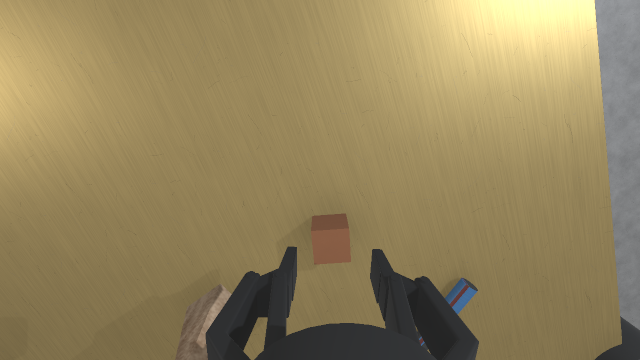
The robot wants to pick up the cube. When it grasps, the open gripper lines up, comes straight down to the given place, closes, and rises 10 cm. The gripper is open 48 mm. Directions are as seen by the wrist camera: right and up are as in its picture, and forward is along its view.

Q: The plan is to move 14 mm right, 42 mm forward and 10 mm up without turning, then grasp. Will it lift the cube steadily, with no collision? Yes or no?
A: No

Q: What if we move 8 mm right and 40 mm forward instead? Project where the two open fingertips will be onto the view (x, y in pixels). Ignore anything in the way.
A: (311, 246) and (372, 248)

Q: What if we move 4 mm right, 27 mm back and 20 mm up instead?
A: (300, 238) and (387, 241)

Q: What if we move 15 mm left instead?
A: (273, 261) and (347, 263)
